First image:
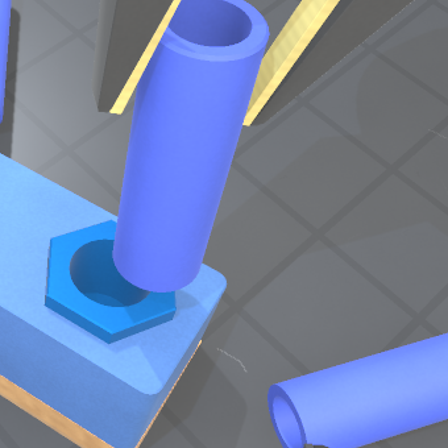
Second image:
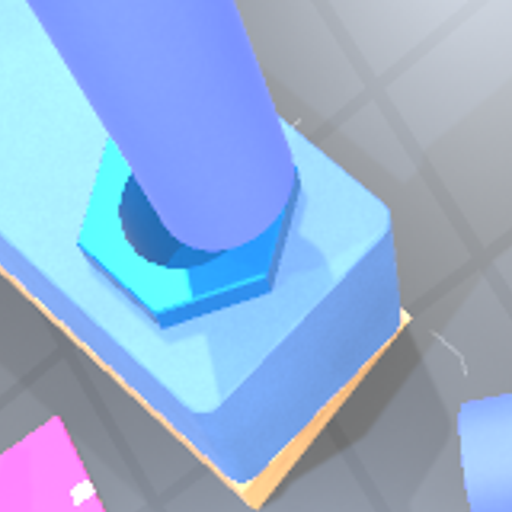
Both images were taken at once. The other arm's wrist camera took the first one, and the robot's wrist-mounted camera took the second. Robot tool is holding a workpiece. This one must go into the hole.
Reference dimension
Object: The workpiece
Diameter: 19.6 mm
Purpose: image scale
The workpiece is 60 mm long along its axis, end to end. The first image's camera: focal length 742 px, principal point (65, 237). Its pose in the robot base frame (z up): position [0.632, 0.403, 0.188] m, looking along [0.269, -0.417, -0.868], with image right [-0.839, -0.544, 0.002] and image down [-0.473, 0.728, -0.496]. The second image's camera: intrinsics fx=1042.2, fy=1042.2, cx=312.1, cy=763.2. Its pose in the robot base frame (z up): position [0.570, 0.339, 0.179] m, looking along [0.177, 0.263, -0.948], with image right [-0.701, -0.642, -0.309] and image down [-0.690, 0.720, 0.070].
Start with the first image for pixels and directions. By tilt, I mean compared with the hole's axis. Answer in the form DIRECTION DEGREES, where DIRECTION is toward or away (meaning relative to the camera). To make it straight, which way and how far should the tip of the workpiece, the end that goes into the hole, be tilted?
toward 3
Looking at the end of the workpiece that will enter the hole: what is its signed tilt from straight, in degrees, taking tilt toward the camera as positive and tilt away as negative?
-3°
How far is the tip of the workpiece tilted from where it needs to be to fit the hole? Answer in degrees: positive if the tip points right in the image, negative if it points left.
+5°
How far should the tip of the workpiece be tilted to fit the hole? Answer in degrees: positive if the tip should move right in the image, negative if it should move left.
-5°
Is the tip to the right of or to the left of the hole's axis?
Right
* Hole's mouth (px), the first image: (112, 271)
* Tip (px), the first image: (156, 256)
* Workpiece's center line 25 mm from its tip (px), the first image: (174, 176)
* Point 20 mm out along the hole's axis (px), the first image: (129, 212)
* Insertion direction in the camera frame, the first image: [-0.13, 0.66, 0.74]
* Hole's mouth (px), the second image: (184, 204)
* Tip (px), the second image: (223, 181)
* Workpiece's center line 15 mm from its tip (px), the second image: (184, 101)
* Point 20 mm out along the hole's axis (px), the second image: (142, 102)
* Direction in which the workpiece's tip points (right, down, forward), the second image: [0.23, 0.10, 0.97]
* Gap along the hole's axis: 8.6 mm
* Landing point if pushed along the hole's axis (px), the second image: (237, 221)
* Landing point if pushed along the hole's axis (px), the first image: (148, 280)
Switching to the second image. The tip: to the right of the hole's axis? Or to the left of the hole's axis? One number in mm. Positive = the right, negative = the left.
+6.2
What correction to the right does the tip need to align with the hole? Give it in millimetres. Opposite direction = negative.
-6.2
